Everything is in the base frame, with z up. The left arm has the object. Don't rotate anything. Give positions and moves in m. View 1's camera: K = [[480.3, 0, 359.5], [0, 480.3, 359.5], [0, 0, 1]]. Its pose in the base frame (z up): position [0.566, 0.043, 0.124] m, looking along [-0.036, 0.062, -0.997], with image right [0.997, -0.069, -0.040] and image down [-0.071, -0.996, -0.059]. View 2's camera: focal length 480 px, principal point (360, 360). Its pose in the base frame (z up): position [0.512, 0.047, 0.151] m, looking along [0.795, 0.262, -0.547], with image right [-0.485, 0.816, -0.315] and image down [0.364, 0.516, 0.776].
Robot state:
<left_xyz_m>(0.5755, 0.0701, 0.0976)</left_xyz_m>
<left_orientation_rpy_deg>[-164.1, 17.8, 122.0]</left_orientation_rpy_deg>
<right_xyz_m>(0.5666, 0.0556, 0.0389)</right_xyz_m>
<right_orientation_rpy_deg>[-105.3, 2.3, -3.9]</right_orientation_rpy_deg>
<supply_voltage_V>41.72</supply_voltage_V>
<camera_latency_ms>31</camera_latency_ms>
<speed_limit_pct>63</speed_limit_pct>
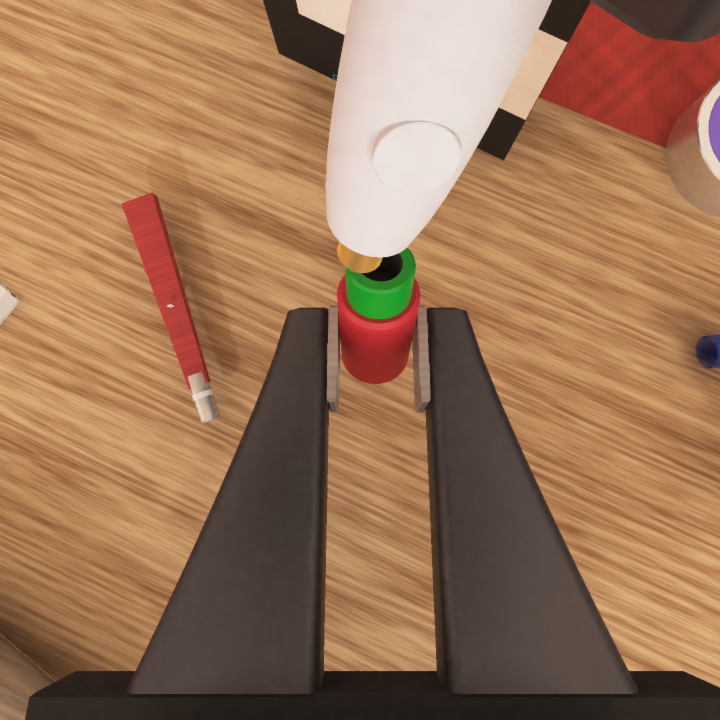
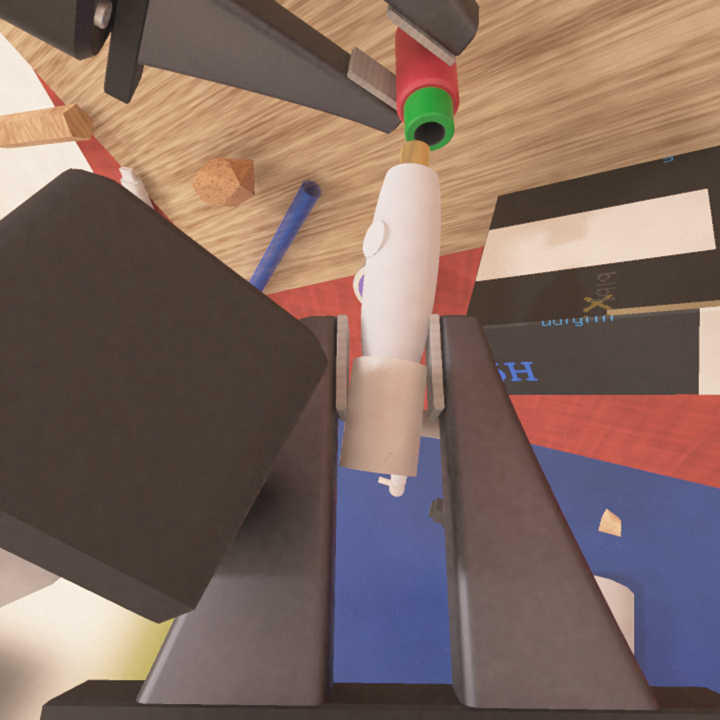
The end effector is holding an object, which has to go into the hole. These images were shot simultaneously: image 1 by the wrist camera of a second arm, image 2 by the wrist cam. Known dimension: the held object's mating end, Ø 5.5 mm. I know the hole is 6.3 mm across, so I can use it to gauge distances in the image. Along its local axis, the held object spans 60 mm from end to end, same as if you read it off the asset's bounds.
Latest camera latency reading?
31 ms
